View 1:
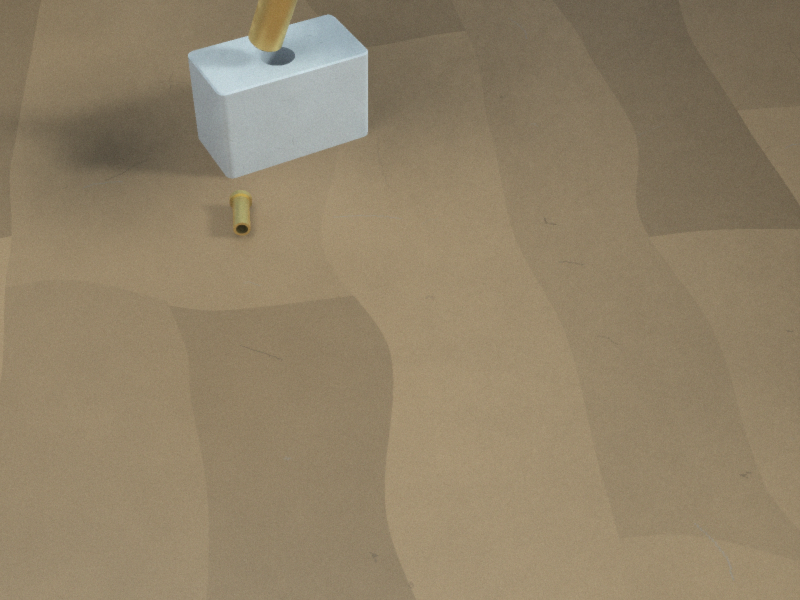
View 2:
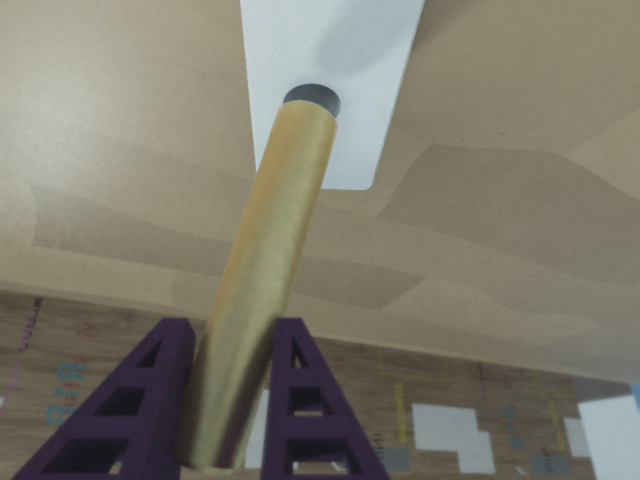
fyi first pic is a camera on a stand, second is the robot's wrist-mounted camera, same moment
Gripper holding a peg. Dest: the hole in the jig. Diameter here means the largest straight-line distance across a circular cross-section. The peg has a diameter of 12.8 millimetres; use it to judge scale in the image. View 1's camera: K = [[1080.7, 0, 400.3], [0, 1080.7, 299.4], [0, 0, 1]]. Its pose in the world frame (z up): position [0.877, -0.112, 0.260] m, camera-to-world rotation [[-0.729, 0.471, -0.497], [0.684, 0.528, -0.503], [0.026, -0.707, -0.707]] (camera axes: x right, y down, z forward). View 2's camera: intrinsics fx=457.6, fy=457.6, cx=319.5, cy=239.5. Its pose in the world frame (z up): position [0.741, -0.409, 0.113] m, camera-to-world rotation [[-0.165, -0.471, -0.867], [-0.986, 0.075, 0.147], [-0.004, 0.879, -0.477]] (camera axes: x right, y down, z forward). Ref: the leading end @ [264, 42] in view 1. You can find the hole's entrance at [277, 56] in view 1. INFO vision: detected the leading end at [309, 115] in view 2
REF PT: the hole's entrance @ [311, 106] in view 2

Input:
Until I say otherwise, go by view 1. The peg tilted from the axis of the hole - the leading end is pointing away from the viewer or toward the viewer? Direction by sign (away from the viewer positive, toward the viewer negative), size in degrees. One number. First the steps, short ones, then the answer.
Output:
Leading end at [264, 42]
10 mm back along its center line: [271, 20]
If it were straight, that would be at [262, 17]
The difference has a component of 1.9 px toward the viewer
At about 1.46 px/mm, that's 1.9 / 1.46 = 1.3 mm
Its tail end leans asin(1.3 / 10) = 7° that way, so its leading end points away from the viewer
=> 7

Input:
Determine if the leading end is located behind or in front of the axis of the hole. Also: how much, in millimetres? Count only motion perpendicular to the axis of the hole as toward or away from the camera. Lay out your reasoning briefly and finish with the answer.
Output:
View 1: leading end at [264, 42], hole at [277, 56]
View 2: leading end at [309, 115], hole at [311, 106]
Let g be the gap along the axis, d the offset away from view 1's camera, and s the offset to the right in view 1
s ≈ -4.4 mm
In view 1 it looks 5.1 mm out along the axis: 0.85 g + 0.53 d = 5.1
In view 2 it looks -0.5 mm across the axis (right is positive): 0.91 d - 0.42 s = -0.5
Solving: g = 7.6 mm, d = -2.6 mm
=> 2.6 mm in front

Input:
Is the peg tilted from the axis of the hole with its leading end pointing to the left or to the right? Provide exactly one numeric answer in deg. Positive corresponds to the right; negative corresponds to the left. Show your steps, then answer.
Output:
Leading end at [264, 42]
10 mm back along its center line: [271, 20]
If it were straight, that would be at [262, 17]
The difference has a component of 8.4 px to the right
At about 2.8 px/mm, that's 8.4 / 2.8 = 3.0 mm
Its tail end leans asin(3.0 / 10) = 17° that way, so its leading end points to the left
=> -17

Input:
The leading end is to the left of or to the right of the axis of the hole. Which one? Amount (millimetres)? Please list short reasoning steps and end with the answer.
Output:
Leading end at [264, 42], hole at [277, 56]
Gap along the axis ≈ 7.7 mm
Pushed straight in, it lands at [265, 60]
Its miss has a component of 12.0 px to the left
Scale that way ≈ 2.7 px/mm
Offset = 12.0 / 2.7 = 4.4 mm
=> 4.4 mm left
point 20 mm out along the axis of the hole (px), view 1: [274, 7]
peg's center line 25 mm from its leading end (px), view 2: [274, 228]
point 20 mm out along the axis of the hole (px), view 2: [310, 179]
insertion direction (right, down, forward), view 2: [0.00, -0.88, 0.48]
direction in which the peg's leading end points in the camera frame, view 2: [0.26, -0.93, 0.27]
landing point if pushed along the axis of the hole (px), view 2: [309, 88]
